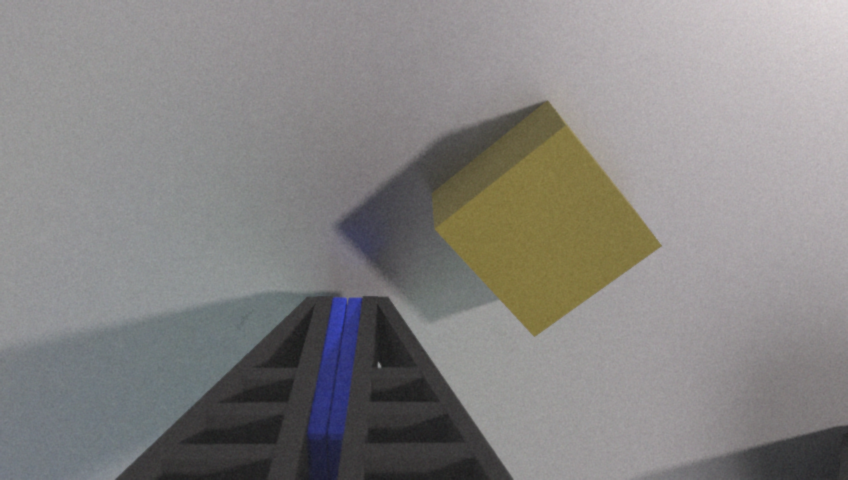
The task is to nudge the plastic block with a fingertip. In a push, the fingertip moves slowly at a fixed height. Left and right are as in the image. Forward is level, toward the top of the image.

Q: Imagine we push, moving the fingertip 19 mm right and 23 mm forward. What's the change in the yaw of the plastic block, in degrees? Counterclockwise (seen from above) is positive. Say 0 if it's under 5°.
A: -40

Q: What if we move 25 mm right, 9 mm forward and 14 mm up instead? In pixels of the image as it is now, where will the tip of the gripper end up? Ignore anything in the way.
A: (507, 314)

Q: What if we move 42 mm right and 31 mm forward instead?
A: (612, 147)
